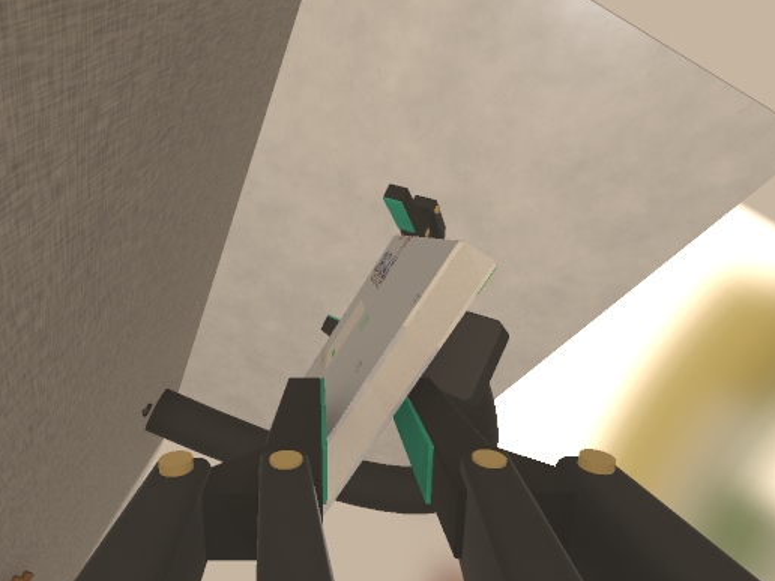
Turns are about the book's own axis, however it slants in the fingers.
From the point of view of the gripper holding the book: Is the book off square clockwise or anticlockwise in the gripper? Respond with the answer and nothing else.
clockwise
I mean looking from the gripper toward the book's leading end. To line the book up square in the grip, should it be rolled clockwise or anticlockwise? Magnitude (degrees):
anticlockwise, 31°
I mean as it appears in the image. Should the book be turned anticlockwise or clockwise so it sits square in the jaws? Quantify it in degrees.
anticlockwise, 31°
